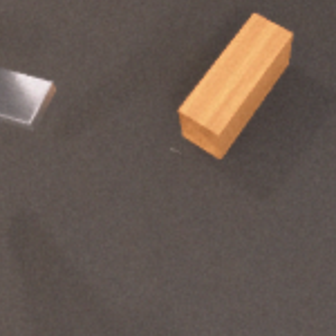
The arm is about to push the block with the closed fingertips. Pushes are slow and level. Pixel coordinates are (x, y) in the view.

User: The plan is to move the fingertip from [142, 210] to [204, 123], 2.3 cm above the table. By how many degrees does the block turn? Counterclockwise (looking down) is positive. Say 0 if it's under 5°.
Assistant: 0
